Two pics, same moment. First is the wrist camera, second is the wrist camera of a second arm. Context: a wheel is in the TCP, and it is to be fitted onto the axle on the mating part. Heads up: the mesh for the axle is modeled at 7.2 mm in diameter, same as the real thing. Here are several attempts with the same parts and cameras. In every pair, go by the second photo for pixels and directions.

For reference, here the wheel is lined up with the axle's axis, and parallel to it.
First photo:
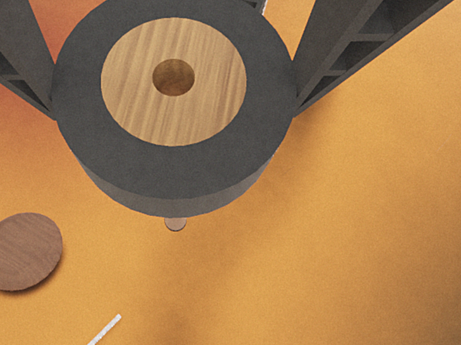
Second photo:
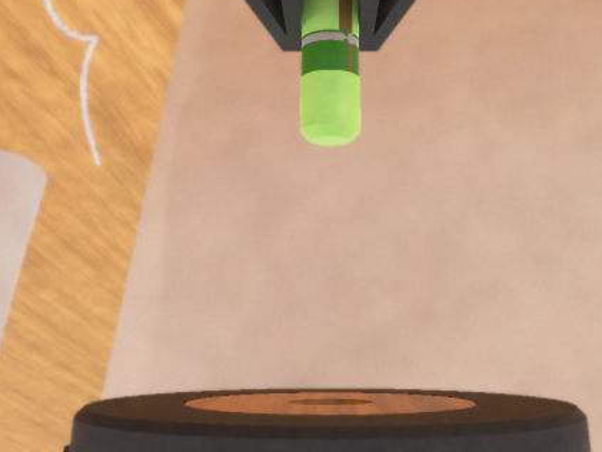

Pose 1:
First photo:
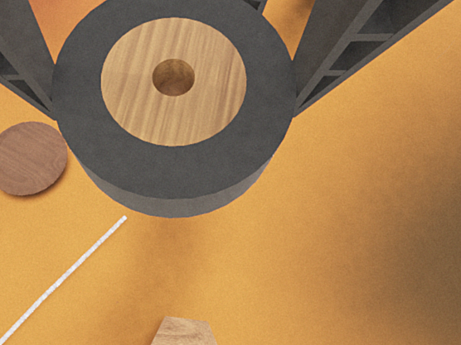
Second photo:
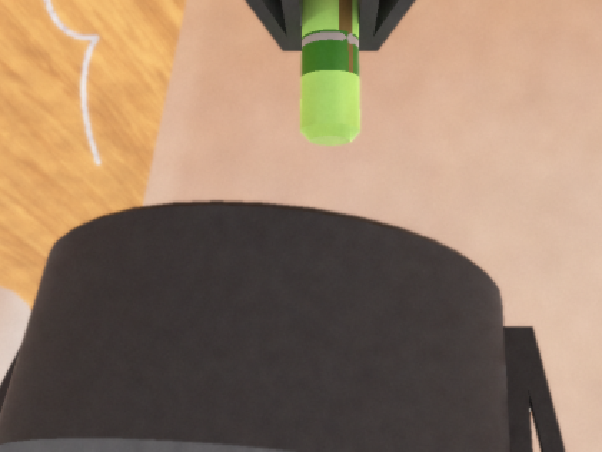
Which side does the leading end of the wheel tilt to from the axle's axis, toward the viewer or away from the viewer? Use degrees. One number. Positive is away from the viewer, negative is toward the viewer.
+14
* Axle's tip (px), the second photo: x=330, y=140
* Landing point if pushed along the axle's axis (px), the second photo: x=279, y=149

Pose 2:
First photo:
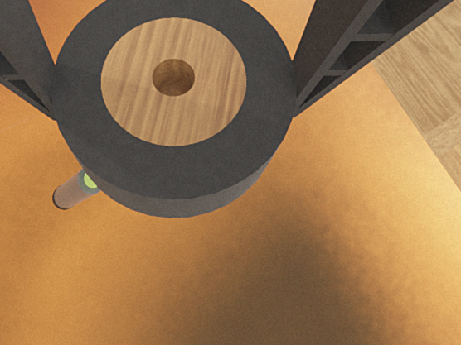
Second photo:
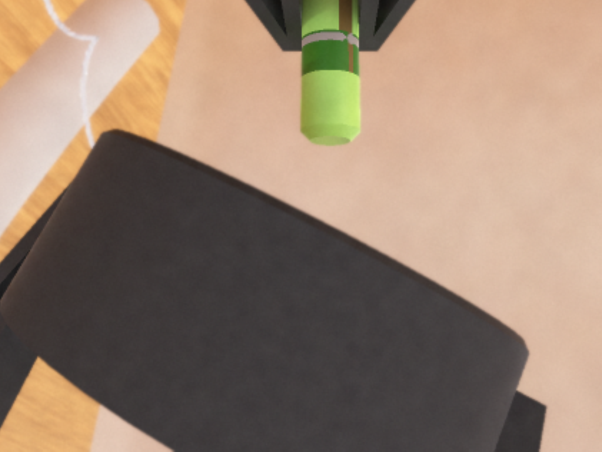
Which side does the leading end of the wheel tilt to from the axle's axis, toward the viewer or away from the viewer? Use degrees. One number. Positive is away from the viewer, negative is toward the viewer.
-3
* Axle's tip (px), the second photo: x=330, y=140
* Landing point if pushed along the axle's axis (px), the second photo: x=311, y=138

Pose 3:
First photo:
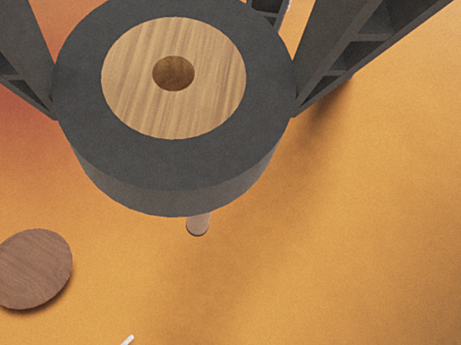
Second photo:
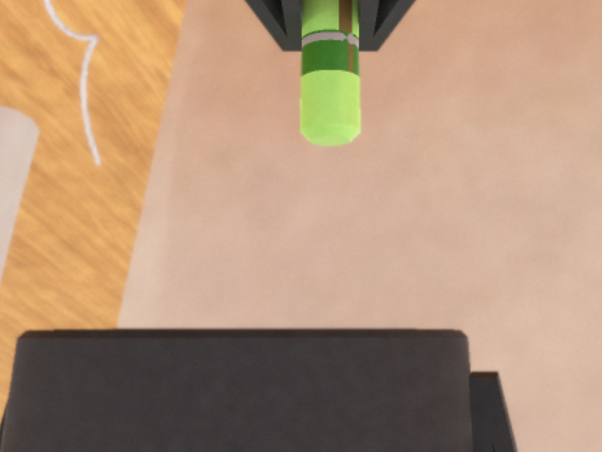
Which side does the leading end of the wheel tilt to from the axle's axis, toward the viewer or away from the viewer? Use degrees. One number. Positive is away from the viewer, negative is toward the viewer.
0
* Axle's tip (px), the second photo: x=330, y=140
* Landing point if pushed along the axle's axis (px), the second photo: x=255, y=156

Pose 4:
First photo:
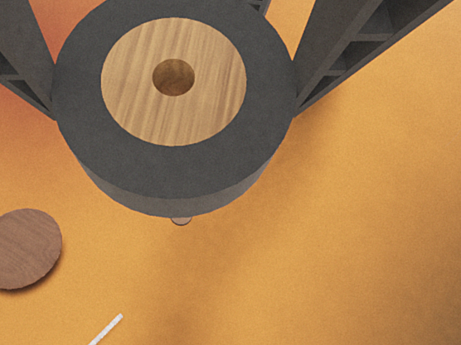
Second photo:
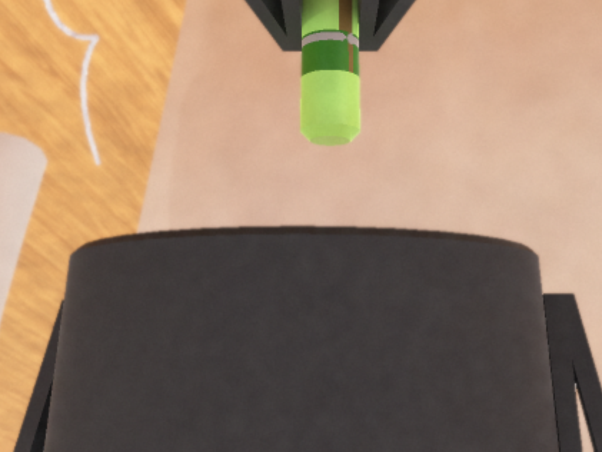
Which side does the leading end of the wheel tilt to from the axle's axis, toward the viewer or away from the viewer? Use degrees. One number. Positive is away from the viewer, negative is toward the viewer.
0
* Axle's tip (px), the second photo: x=330, y=140
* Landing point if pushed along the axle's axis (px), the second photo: x=307, y=143

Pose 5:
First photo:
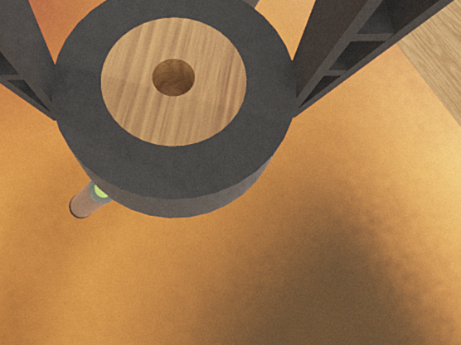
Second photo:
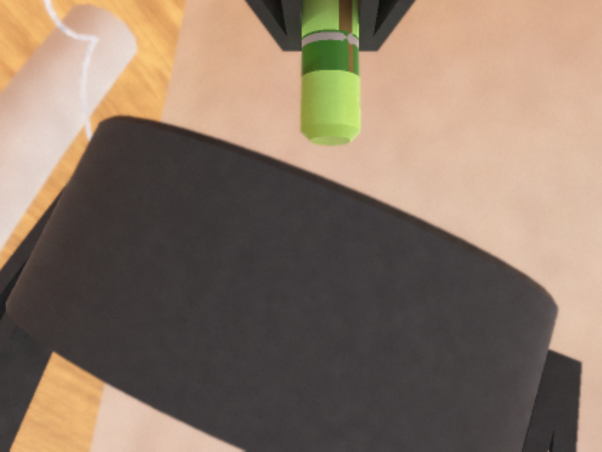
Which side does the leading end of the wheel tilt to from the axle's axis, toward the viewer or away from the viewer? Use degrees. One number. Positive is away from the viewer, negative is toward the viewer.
-2
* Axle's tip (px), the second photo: x=330, y=140
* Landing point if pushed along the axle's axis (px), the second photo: x=322, y=130
